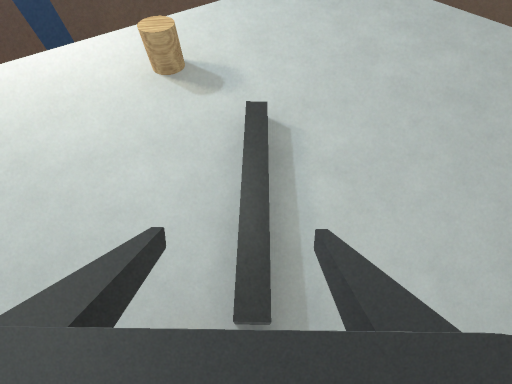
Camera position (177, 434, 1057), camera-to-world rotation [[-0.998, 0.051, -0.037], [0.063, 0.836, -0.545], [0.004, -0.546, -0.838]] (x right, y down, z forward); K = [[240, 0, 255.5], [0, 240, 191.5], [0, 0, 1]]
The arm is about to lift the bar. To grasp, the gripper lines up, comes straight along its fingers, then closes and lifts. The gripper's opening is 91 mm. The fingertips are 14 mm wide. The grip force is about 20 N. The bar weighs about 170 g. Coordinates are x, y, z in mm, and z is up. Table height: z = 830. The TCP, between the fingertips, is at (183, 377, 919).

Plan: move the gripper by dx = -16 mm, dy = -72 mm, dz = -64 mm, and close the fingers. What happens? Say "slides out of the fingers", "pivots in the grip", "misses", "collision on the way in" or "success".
success
